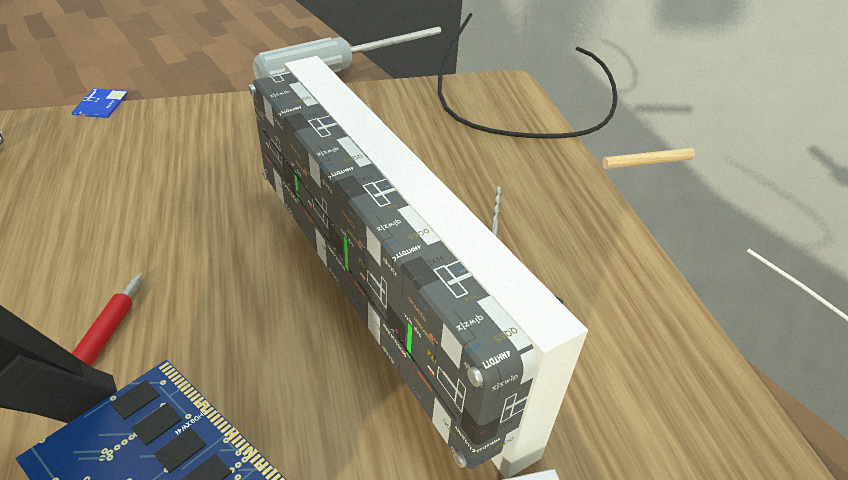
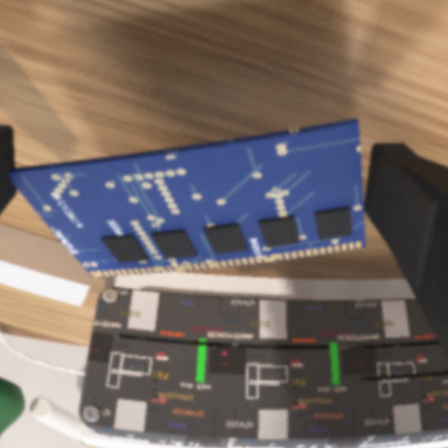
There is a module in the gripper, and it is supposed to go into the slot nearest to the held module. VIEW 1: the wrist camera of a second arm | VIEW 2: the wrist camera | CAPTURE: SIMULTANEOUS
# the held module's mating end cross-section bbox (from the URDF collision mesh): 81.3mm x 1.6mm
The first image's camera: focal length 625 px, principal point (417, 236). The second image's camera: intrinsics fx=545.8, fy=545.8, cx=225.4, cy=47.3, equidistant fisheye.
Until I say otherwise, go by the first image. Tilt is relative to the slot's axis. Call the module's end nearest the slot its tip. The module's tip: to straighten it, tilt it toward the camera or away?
Toward, by 10°.

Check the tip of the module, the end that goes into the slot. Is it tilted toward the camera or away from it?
Away from it

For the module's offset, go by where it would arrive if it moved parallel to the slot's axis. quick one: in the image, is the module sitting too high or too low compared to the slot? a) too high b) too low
b

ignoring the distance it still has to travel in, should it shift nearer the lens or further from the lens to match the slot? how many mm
further from the lens, 1.8 mm

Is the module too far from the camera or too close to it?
Too close to the camera, by 1.8 mm.

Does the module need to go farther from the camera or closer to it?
Farther from the camera, by 1.8 mm.

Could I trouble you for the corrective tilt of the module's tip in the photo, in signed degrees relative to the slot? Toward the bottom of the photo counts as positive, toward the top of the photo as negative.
+14°

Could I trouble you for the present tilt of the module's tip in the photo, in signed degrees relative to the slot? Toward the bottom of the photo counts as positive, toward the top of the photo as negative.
-14°

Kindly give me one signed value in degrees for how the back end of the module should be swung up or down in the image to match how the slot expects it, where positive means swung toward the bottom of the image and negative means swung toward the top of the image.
-14°
